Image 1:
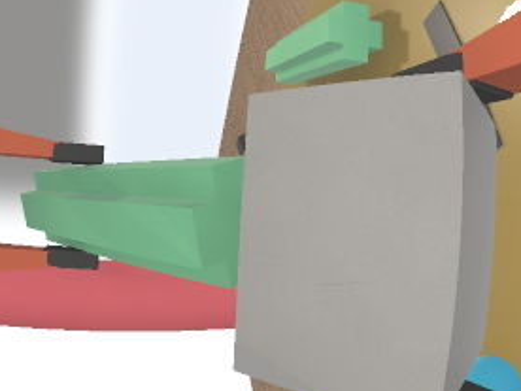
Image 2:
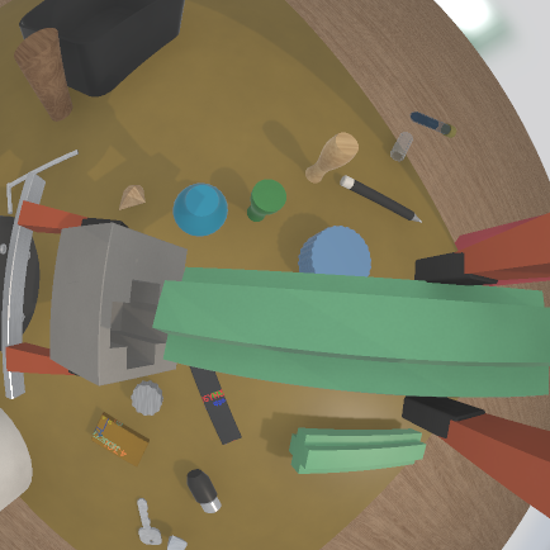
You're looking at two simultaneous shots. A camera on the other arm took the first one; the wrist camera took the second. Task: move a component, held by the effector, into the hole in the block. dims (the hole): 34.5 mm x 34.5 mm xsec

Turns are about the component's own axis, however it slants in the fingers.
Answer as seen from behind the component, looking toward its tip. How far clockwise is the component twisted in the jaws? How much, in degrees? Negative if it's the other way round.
+16

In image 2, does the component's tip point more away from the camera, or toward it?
away
